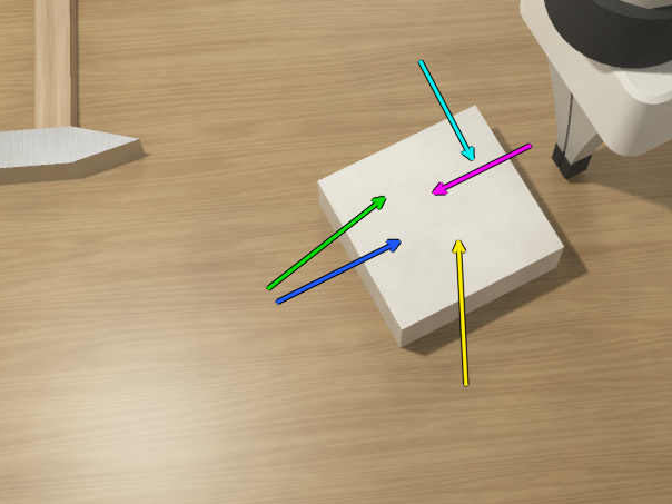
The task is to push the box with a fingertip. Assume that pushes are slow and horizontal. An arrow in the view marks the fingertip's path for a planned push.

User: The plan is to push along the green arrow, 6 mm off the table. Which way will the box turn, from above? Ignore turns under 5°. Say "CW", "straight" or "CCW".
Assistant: CW

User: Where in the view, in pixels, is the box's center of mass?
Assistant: (438, 225)

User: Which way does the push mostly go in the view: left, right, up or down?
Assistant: right
